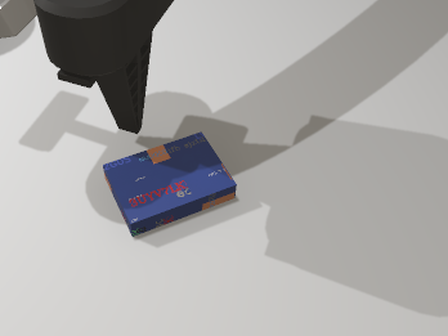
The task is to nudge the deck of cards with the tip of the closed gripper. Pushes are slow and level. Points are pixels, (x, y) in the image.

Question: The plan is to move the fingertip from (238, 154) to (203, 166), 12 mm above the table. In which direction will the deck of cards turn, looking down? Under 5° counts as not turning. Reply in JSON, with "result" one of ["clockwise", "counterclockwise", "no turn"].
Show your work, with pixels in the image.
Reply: In the image, it goes mostly left.
The center of mass is at (168, 181).
The push's line passes through the center of mass.
Pushing left, through the center of mass, slides it with almost no turn.
Answer: {"result": "no turn"}
